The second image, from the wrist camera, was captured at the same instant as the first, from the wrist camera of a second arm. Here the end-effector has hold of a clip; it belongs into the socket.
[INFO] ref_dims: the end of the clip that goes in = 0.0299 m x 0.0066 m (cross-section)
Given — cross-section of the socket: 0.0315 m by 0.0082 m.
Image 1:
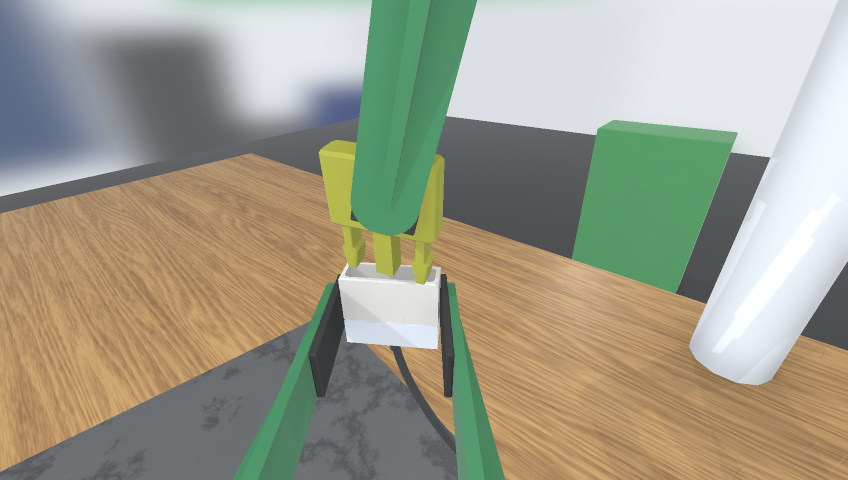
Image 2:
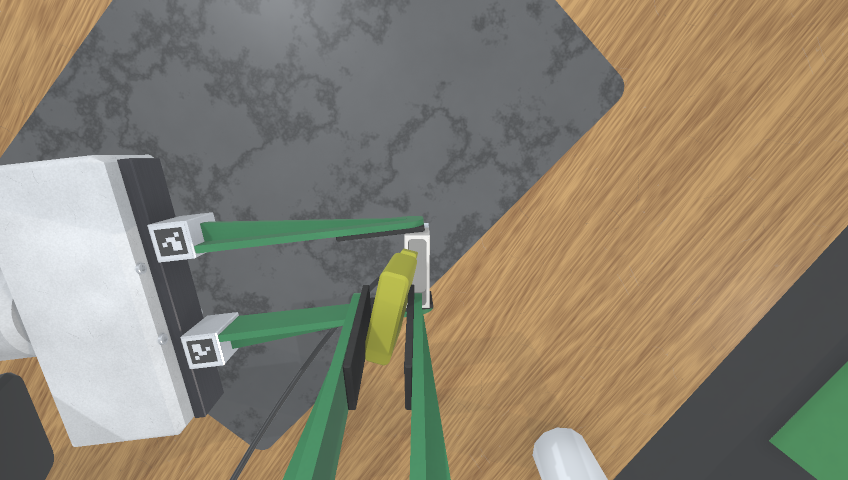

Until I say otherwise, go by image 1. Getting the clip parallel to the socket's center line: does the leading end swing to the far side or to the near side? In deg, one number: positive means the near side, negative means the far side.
7

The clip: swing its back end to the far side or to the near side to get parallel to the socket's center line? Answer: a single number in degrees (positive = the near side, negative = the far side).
-7

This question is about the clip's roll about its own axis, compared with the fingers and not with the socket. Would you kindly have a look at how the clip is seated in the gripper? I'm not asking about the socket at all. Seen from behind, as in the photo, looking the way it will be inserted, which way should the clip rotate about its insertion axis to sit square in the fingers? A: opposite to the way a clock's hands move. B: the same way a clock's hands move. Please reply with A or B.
A

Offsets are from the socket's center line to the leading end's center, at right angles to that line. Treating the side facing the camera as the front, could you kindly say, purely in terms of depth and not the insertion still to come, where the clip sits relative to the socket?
In front of it

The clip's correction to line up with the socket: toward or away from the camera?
Away

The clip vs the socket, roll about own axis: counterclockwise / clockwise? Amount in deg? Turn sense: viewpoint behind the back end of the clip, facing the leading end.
clockwise, 13 deg

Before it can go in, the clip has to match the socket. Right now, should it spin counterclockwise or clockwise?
counterclockwise
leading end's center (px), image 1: (389, 269)
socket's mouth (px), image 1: (390, 272)
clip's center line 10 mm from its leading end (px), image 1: (387, 244)
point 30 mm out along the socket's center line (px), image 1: (386, 192)
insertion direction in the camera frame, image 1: [0.00, 0.87, 0.49]
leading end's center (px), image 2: (404, 278)
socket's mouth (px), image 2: (417, 273)
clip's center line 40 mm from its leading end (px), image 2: (384, 320)
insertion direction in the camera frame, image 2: [-0.01, -0.23, 0.97]
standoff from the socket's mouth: 0.53 cm
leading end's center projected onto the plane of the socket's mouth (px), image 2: (404, 274)
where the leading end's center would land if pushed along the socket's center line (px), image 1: (389, 282)

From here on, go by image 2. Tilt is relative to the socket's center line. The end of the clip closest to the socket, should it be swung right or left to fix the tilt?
It should be swung left.

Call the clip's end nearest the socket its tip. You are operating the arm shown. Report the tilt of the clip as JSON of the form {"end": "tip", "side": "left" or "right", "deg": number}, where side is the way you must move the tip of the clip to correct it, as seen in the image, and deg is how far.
{"end": "tip", "side": "left", "deg": 7}
